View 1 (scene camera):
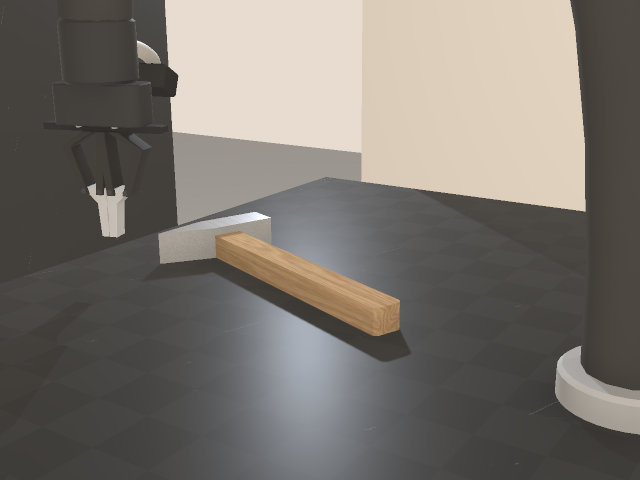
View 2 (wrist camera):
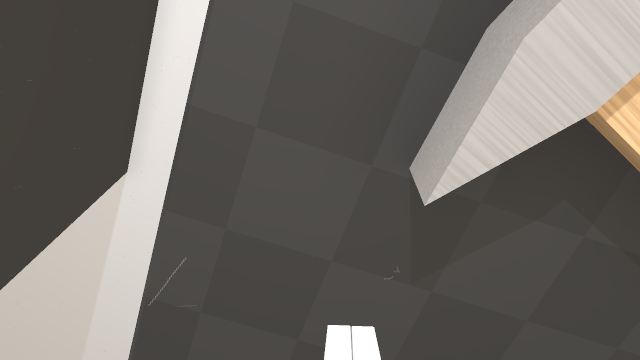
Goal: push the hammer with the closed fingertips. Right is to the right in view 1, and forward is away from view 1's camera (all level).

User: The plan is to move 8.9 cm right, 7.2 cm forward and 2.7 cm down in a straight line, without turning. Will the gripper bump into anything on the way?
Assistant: Yes.
